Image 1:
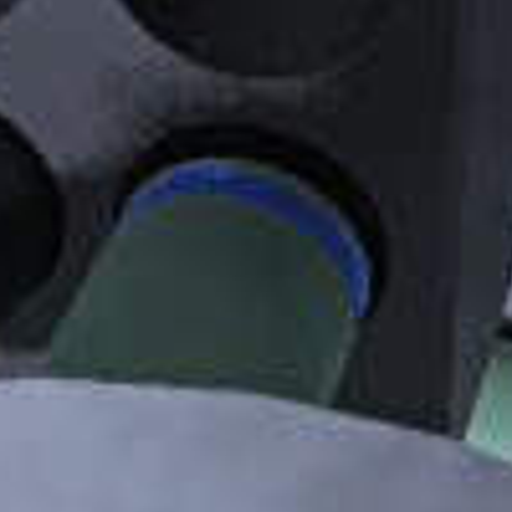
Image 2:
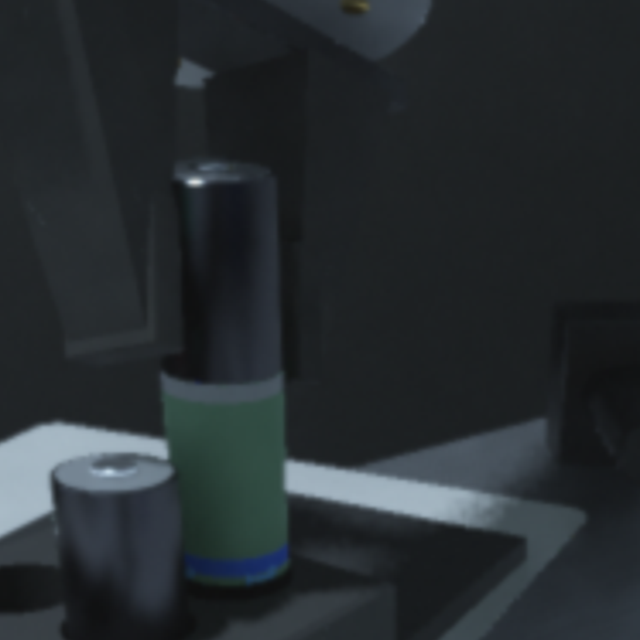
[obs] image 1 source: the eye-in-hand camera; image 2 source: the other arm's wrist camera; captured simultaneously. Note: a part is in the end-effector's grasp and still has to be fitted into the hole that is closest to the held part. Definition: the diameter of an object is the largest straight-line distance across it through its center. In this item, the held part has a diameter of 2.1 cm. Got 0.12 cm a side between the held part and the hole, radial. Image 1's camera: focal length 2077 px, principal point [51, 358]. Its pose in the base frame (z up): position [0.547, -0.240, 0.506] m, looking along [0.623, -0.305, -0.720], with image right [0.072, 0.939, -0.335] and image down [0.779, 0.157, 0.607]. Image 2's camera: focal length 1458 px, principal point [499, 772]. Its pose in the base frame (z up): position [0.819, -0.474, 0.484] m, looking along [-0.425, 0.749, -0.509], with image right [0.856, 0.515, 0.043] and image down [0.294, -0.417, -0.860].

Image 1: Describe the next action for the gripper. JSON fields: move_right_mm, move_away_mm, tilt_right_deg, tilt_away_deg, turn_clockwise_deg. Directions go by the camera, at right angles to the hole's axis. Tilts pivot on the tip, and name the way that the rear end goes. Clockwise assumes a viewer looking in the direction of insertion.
{"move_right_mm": -0.3, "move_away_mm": -0.3, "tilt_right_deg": 0, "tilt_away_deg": 0, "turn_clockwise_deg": 0}
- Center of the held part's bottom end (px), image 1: [242, 265]
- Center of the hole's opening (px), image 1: [248, 244]
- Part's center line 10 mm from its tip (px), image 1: [207, 340]
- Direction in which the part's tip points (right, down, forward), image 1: [0.33, -0.61, 0.72]
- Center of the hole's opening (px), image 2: [230, 576]
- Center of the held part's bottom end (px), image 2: [232, 564]
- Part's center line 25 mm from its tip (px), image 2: [225, 436]
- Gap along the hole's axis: 2.4 mm
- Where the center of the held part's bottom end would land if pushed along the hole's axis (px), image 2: [232, 576]
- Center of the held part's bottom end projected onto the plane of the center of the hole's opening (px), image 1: [250, 248]
